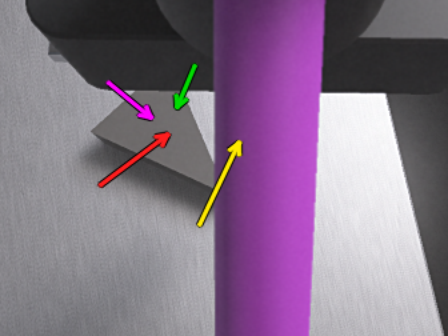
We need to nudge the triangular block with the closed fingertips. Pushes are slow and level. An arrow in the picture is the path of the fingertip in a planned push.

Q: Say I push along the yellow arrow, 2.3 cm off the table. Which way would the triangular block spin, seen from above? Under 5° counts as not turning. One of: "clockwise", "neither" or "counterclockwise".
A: counterclockwise
